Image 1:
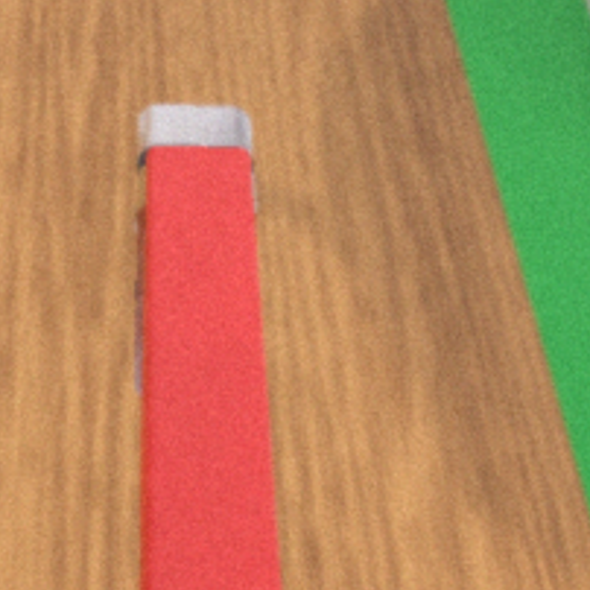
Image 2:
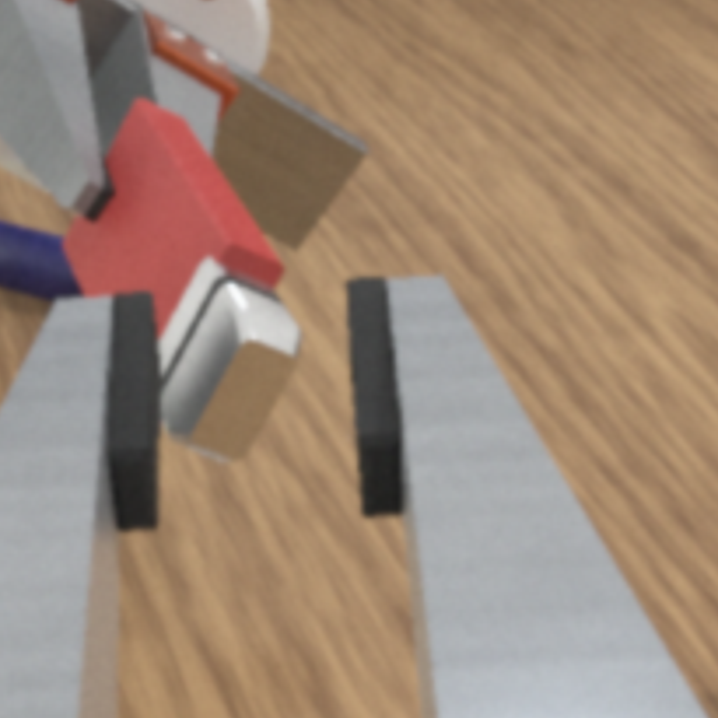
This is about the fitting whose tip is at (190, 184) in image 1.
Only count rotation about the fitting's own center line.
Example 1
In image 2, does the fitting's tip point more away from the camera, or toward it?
toward
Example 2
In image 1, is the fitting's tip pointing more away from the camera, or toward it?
away
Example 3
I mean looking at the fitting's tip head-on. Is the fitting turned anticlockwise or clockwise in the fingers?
anticlockwise
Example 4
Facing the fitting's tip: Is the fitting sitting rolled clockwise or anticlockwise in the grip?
anticlockwise
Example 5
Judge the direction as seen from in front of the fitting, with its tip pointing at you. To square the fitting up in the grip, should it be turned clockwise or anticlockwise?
clockwise
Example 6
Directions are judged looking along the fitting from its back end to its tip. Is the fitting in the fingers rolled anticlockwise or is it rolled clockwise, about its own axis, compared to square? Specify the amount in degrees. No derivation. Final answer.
clockwise, 6°
